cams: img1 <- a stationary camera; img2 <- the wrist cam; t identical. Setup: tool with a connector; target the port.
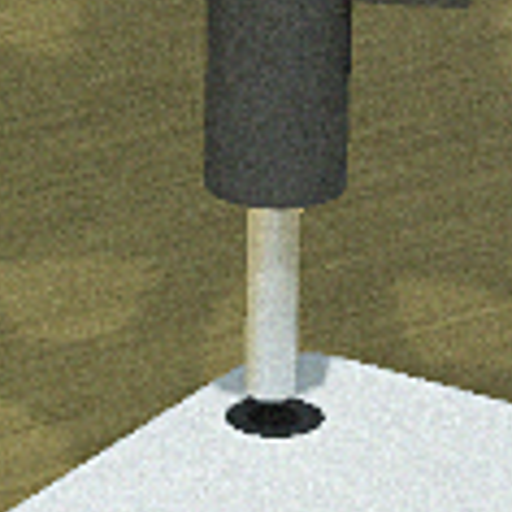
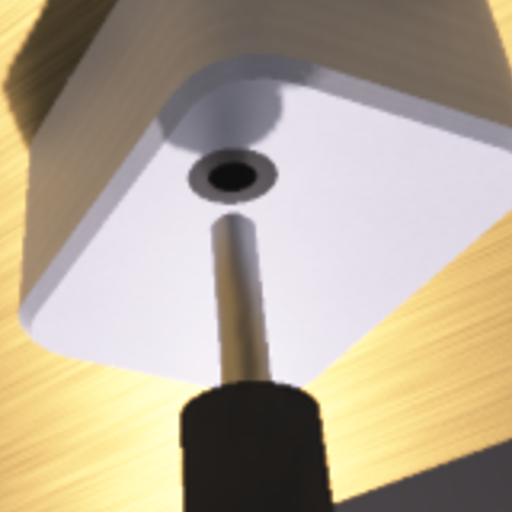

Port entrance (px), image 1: (274, 416)
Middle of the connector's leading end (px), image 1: (270, 396)
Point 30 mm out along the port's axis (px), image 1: (283, 59)
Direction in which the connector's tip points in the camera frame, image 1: [-0.03, 0.90, 0.44]
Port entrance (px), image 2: (232, 176)
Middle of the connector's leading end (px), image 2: (232, 222)
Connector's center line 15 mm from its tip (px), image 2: (246, 379)
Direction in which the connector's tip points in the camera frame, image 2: [-0.01, -0.71, 0.71]
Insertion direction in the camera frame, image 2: [-0.01, -0.71, 0.71]
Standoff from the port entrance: 3.0 mm
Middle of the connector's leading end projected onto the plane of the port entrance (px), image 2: (229, 194)
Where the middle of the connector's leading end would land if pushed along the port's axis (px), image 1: (269, 430)
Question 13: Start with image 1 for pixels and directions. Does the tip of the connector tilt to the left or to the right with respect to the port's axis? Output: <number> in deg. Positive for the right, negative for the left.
0
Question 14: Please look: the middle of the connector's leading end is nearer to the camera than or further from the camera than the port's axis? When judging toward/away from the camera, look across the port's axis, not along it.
Nearer
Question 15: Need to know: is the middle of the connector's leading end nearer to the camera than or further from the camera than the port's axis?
Nearer
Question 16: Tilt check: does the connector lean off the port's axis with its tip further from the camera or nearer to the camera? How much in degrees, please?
0°
